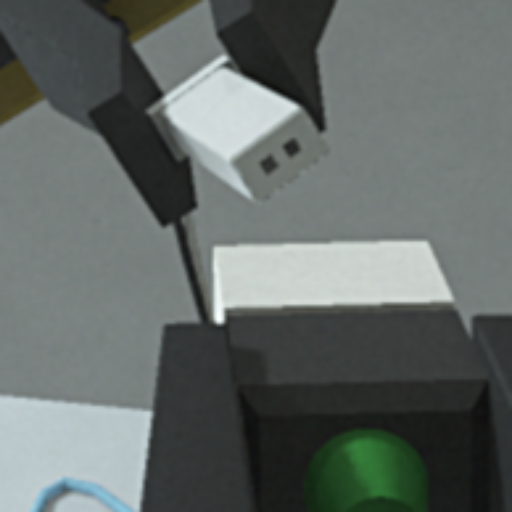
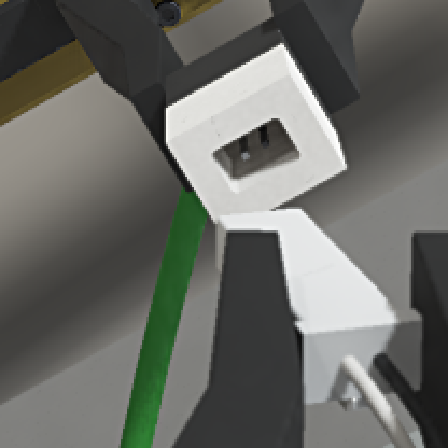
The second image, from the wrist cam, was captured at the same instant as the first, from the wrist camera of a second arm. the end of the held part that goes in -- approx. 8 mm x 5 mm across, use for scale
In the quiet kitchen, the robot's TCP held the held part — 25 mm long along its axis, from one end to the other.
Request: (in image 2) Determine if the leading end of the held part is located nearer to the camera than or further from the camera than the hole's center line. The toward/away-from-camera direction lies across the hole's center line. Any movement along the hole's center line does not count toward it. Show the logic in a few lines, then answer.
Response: Image 2: leading end at (258, 237), hole at (256, 155)
Image 1: leading end at (280, 156), hole at (321, 324)
Let g be the gap along the axis, d the offset away from image 2's camera, and s the offset to the right in image 2
s ≈ -0.9 mm
In image 2 it looks 7.1 mm out along the axis: 0.36 g + 0.93 d + 0.01 s = 7.1
In image 1 it looks 14.3 mm out along the axis: 0.41 g - 0.9 d - 0.14 s = 14.3
Solving: g = 27.8 mm, d = -3.1 mm
So: nearer
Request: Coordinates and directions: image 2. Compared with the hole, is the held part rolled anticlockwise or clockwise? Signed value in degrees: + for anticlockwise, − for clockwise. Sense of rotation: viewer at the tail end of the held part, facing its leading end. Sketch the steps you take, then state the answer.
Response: Across its leading end, its midline runs from (215, 242) to (300, 233)
Matched to the hole, that would run from (221, 263) to (295, 212)
So it's rolled about 31° clockwise
So: -31
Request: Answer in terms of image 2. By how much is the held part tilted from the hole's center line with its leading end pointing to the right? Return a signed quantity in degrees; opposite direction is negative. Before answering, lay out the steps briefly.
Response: Leading end at (258, 237)
20 mm back along its center line: (340, 334)
If it were straight, that would be at (272, 344)
The difference has a component of 68.8 px to the right
At about 13.06 px/mm, that's 68.8 / 13.06 = 5.3 mm
Its tail end leans asin(5.3 / 20) = 15° that way, so its leading end points to the left
So: -15
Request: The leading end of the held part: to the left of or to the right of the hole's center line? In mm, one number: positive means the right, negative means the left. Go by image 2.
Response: -0.9
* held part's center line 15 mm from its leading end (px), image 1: (228, 124)
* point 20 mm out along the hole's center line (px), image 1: (294, 225)
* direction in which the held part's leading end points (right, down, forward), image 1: [0.21, 0.03, -0.98]
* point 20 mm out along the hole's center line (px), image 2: (267, 231)
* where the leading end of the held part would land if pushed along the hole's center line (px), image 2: (243, 129)
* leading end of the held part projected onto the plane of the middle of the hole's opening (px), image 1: (316, 282)
